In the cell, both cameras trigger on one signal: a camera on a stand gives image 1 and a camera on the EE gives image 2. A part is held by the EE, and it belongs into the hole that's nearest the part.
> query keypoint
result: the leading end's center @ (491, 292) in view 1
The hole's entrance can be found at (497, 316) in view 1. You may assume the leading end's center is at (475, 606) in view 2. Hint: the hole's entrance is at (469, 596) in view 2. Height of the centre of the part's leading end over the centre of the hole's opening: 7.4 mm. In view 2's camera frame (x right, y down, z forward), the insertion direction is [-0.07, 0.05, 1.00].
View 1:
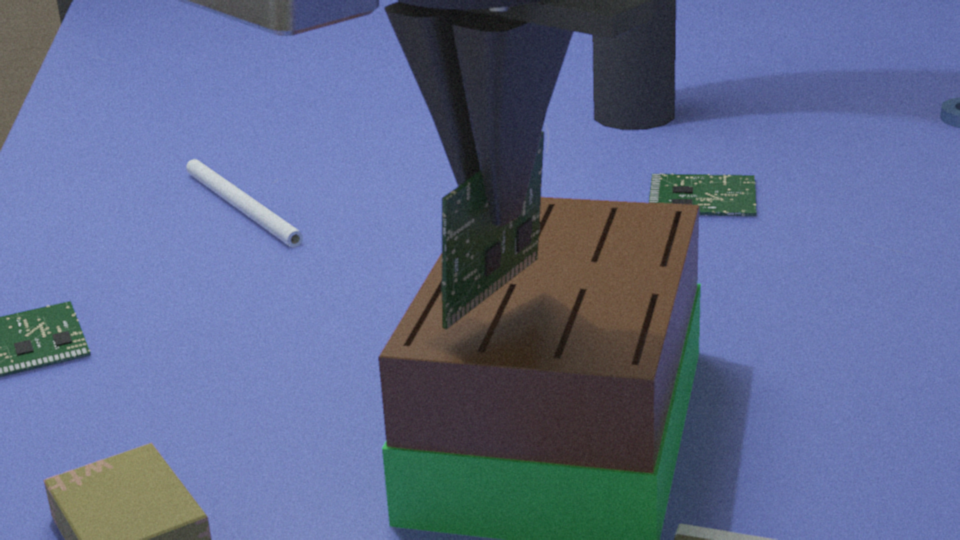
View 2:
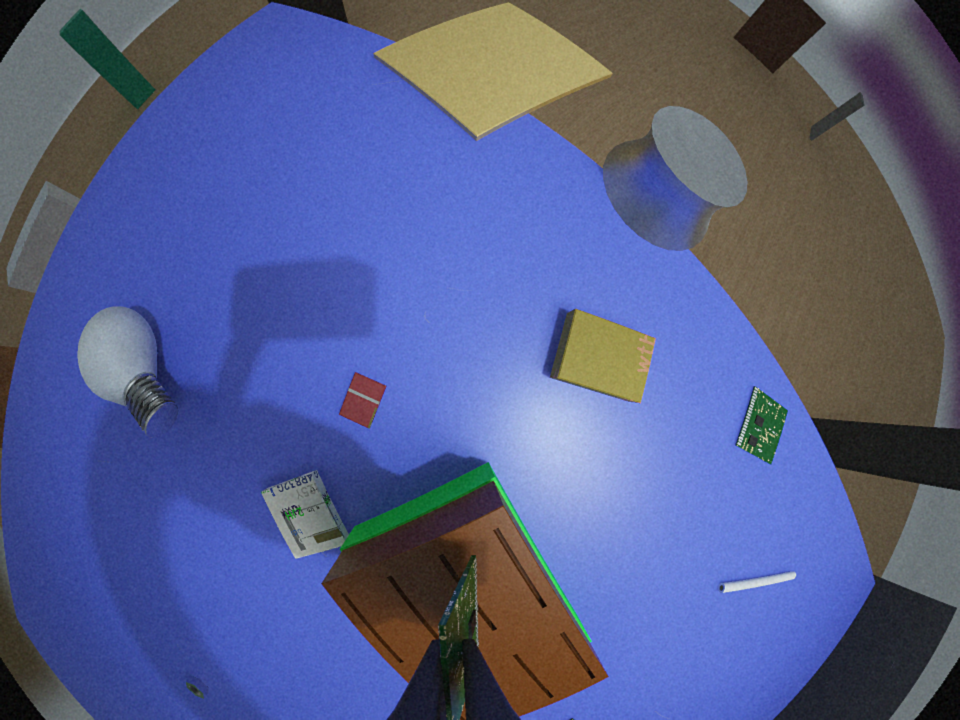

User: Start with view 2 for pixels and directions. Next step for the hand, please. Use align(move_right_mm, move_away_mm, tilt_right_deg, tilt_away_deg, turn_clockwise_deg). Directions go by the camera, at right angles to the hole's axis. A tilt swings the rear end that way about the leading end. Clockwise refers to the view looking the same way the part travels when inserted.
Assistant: align(-1.8, 0.3, 11, 8, -27)
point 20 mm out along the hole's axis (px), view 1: (494, 254)
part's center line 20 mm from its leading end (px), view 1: (492, 239)
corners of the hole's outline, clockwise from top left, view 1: (510, 283), (516, 284), (484, 352), (476, 352)
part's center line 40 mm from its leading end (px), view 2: (451, 675)
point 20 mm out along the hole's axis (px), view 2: (472, 629)
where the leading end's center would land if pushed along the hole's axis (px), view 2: (474, 594)
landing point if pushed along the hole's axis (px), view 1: (492, 315)
